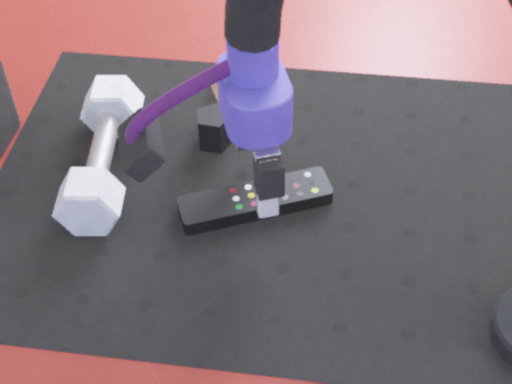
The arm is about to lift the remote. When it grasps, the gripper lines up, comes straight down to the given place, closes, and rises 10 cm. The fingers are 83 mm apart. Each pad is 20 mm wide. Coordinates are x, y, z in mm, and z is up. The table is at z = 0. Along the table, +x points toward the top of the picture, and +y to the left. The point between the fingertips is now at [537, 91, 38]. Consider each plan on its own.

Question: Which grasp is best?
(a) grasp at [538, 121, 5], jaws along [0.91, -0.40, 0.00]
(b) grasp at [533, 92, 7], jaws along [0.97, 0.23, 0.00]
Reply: (b)

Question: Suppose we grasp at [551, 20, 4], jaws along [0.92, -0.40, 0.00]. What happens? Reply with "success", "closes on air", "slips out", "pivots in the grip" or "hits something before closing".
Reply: slips out

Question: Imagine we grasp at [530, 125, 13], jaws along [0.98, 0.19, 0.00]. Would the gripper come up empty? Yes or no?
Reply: No

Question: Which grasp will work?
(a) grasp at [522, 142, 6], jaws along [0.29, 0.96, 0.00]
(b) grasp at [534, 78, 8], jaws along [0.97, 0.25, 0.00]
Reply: (b)

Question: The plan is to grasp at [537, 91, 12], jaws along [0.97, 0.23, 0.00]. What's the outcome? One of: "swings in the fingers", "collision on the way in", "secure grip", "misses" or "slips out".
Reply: secure grip

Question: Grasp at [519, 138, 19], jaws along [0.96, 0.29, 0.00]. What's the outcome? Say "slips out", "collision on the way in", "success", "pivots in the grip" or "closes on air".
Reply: closes on air

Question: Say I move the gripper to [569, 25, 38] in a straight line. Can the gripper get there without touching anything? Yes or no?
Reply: Yes

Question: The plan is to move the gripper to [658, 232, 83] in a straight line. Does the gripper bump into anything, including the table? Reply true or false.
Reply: false

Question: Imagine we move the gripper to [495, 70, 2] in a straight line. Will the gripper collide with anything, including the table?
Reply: Yes
